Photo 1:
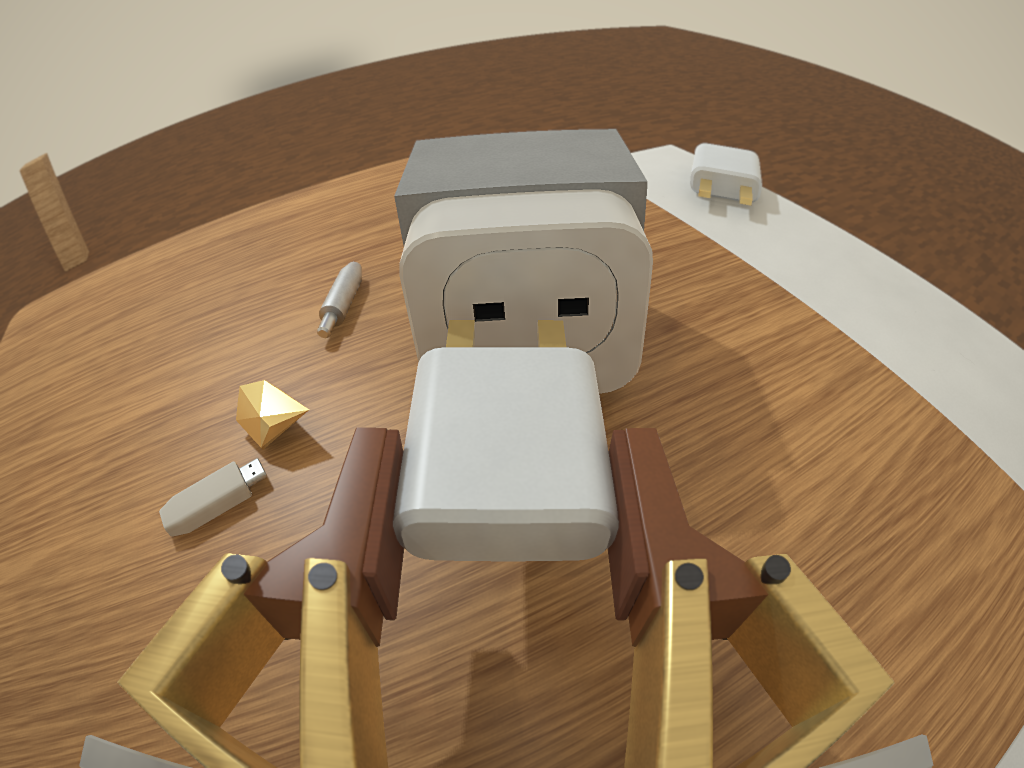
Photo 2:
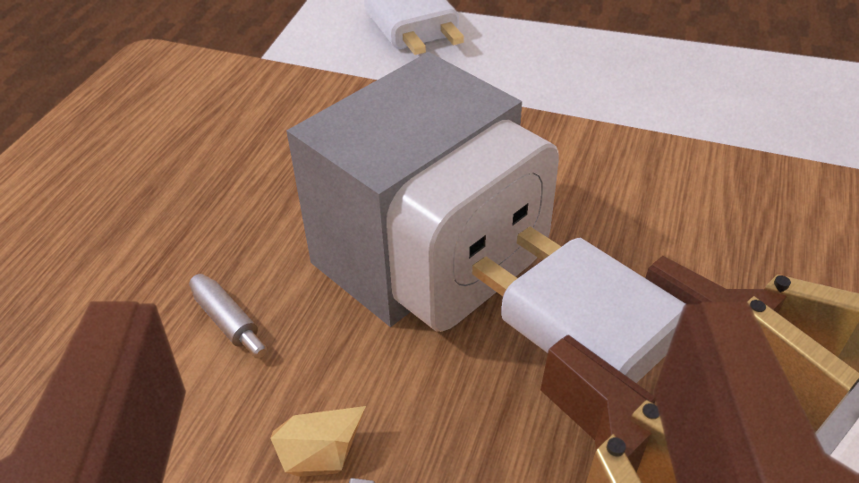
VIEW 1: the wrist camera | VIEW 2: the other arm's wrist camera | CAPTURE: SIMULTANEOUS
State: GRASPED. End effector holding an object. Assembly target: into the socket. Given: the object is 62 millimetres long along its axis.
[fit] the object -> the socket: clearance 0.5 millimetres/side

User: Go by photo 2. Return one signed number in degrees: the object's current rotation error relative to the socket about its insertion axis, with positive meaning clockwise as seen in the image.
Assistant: 4

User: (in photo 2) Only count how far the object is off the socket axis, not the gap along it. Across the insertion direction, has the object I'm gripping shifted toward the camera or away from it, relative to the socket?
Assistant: It has shifted toward the camera.

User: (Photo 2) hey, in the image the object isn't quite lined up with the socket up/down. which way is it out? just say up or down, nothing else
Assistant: down

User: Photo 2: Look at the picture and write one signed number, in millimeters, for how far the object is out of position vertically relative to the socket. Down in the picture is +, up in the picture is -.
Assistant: +5.0 mm

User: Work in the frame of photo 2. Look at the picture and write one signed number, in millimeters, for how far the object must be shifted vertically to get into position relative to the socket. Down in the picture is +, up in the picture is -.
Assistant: -5.0 mm
